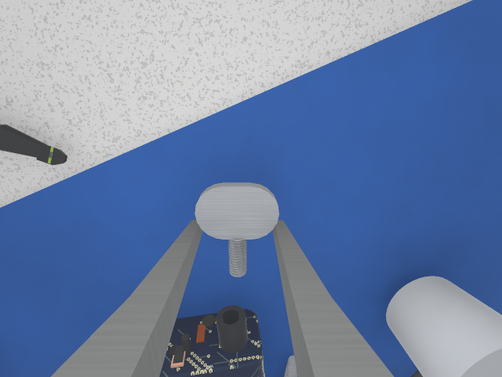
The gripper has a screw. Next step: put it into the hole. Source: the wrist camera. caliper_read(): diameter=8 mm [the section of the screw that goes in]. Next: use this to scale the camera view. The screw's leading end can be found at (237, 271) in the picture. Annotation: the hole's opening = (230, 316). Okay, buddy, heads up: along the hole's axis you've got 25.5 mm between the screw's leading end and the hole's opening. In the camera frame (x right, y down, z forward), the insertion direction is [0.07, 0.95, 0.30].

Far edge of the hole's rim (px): (230, 309)
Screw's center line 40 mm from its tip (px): (237, 188)
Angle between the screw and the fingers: 90°
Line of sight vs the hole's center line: 45°
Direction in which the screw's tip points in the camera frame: [-0.01, 0.94, 0.35]
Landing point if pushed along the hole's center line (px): (242, 316)

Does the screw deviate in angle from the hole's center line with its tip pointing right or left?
Left

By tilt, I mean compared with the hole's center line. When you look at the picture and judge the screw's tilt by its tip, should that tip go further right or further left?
The tip should go further right.

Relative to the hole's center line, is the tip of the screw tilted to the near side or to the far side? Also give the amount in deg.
Far side, 4°

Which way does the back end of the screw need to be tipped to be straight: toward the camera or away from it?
The back end needs to be tipped away from the camera.
